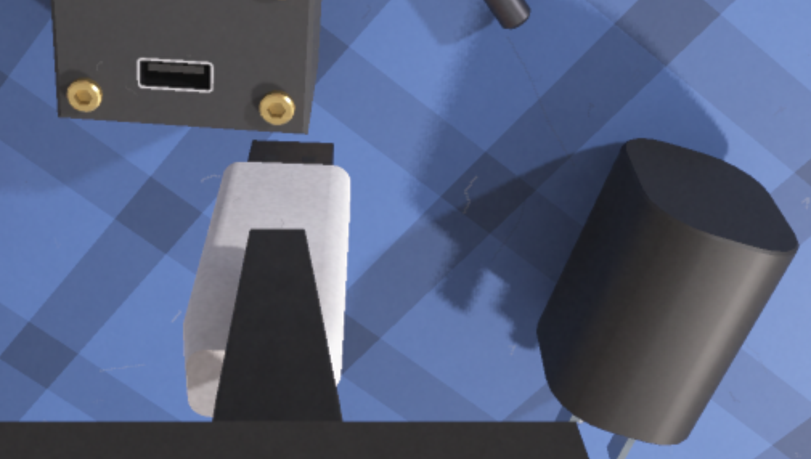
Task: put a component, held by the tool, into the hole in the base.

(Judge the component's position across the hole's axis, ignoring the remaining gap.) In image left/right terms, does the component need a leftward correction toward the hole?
Yes

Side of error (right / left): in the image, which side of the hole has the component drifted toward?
Right

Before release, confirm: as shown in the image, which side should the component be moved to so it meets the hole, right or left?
Left

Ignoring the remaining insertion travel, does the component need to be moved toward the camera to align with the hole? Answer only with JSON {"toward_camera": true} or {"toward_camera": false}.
{"toward_camera": false}
